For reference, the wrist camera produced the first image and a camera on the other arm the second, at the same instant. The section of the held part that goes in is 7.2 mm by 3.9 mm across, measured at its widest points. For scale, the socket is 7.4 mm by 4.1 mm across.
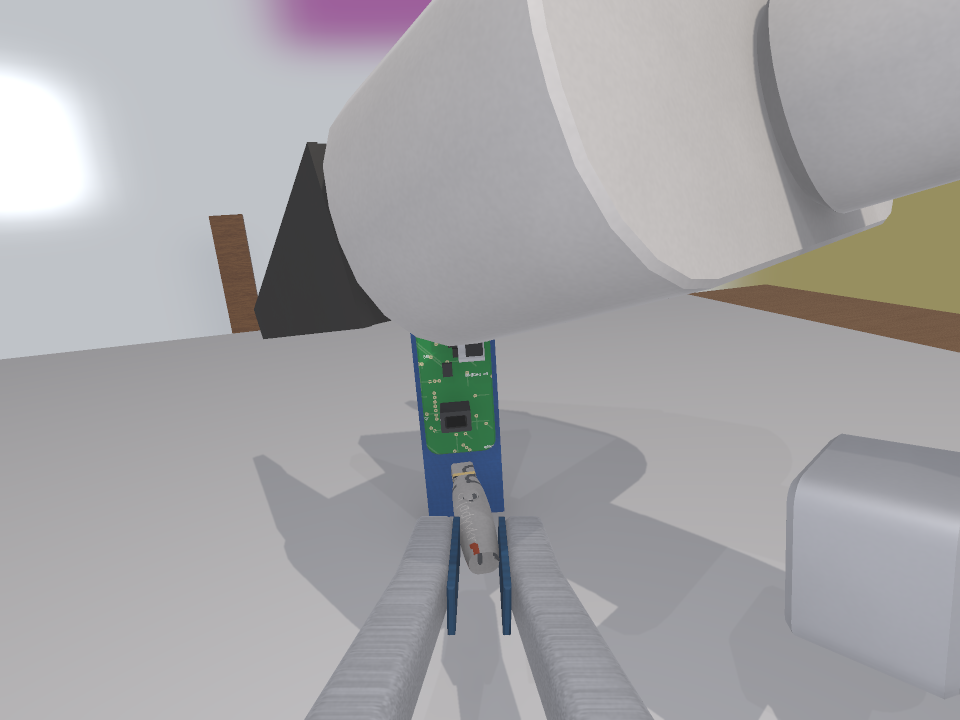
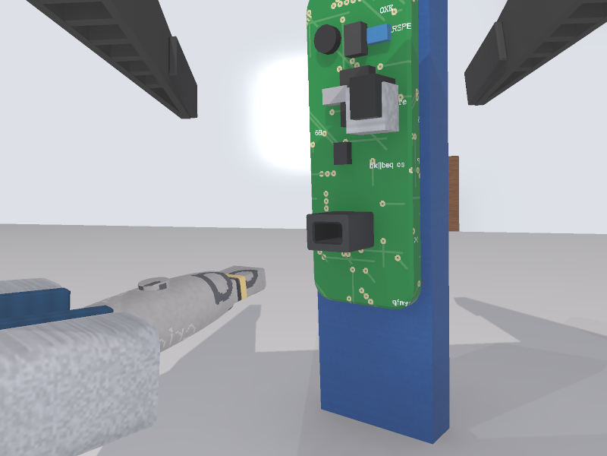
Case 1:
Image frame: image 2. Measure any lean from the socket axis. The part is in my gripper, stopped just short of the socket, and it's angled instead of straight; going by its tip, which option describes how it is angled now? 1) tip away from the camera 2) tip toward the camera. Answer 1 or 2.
1

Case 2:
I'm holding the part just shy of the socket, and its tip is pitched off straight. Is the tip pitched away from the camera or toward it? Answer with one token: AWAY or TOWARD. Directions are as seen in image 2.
AWAY

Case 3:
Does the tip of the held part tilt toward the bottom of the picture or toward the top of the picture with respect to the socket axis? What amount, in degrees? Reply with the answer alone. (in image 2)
up, 6 degrees

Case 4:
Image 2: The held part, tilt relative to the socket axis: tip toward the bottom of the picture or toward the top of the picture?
up

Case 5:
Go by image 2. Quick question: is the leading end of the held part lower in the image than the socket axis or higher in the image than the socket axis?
lower

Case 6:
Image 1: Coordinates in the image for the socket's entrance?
x=455, y=421

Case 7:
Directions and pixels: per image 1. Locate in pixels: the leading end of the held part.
x=461, y=467

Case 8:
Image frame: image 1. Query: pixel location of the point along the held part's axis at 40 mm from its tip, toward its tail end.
x=482, y=555

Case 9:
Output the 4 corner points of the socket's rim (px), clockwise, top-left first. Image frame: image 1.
x=445, y=417, x=465, y=415, x=466, y=426, x=446, y=427

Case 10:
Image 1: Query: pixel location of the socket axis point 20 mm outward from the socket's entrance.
x=457, y=445

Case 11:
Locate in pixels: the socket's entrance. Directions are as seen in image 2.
x=327, y=232

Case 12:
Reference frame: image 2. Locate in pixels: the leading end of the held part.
x=251, y=276

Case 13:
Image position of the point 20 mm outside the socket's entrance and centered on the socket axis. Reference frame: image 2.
x=264, y=243

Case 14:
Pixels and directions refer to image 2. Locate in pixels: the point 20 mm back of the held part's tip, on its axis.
x=168, y=311

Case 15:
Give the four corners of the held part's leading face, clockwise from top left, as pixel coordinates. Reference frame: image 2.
x=237, y=265, x=264, y=268, x=266, y=286, x=239, y=283

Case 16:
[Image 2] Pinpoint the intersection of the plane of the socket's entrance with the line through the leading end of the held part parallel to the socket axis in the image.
x=330, y=257

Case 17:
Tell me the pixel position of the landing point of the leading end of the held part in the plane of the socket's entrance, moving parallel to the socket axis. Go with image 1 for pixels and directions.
x=459, y=435

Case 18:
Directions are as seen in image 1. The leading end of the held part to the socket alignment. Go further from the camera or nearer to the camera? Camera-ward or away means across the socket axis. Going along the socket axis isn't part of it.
nearer

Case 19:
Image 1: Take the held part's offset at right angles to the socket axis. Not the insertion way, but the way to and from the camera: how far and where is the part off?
5.4 mm too far from the camera

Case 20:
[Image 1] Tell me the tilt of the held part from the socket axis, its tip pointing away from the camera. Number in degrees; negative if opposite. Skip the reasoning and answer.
-5

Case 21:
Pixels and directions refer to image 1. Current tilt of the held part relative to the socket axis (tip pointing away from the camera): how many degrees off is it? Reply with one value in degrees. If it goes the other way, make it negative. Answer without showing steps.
-5
